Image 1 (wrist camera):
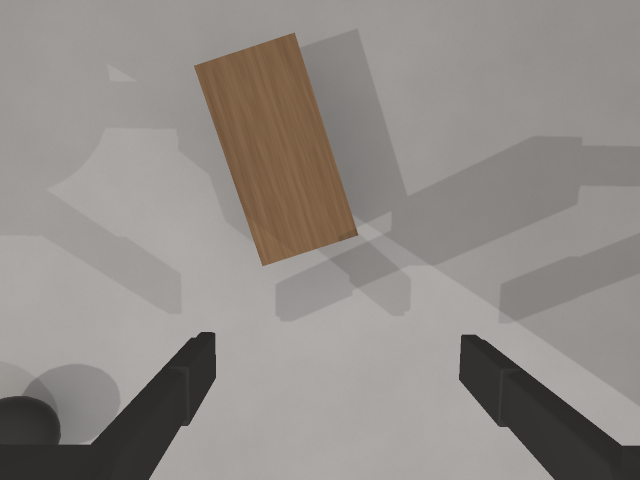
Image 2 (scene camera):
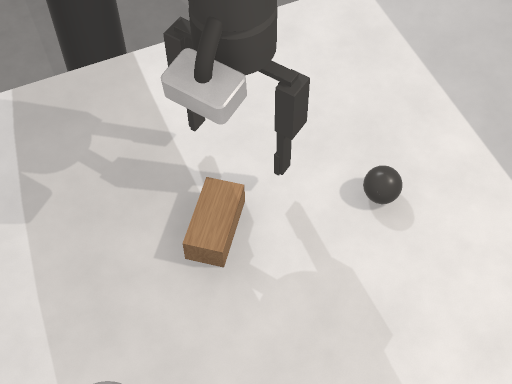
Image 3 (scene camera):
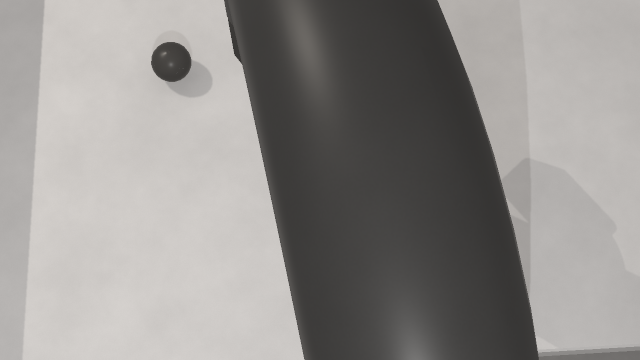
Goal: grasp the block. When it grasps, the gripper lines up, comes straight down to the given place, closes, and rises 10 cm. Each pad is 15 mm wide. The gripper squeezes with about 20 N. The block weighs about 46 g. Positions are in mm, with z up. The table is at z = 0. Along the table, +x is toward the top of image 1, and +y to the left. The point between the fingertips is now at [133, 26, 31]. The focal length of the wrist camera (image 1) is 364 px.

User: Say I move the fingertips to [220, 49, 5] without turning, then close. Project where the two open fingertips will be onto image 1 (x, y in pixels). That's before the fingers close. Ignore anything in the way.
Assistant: [171, 127] and [388, 131]

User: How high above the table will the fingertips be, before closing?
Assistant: 5 mm

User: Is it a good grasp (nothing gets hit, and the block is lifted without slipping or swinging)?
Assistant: Yes
